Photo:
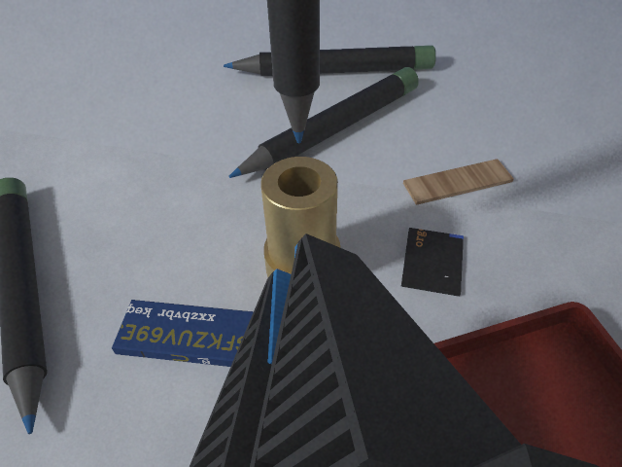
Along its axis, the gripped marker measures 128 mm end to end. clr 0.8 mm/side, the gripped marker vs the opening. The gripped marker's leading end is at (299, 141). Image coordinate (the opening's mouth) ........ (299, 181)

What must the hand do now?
It's lined up and straight, so push it straight in.
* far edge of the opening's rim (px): (298, 166)
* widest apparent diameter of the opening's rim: 43 px
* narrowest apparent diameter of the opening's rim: 30 px
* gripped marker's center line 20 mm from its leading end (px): (296, 89)
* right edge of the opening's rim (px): (320, 180)
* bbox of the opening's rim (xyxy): [277, 166, 320, 196]
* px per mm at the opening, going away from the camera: 1.9
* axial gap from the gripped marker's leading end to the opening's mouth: 18.2 mm
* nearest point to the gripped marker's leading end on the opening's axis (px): (297, 140)
